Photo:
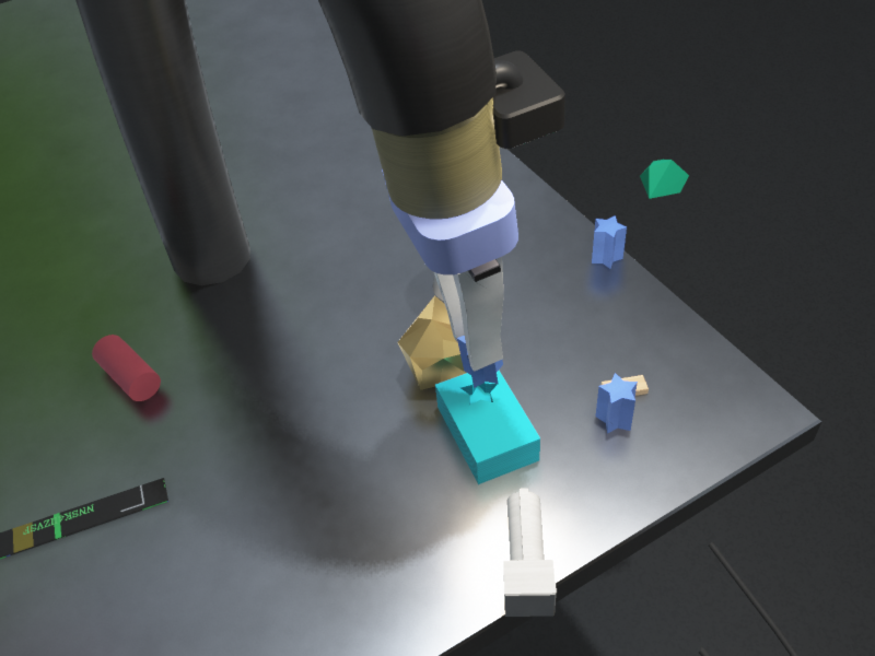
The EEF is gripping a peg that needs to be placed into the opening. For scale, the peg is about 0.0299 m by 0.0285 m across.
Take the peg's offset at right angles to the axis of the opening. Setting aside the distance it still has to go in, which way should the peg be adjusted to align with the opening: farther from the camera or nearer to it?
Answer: Farther
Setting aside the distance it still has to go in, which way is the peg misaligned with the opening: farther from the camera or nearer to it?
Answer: Nearer
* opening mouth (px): (479, 390)
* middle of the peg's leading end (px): (484, 372)
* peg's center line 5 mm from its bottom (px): (483, 368)
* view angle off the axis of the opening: 38.4°
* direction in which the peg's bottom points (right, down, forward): [0.16, 0.64, 0.75]
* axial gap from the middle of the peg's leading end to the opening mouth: 32.5 mm
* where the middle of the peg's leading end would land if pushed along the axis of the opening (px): (485, 399)
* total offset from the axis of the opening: 9.7 mm
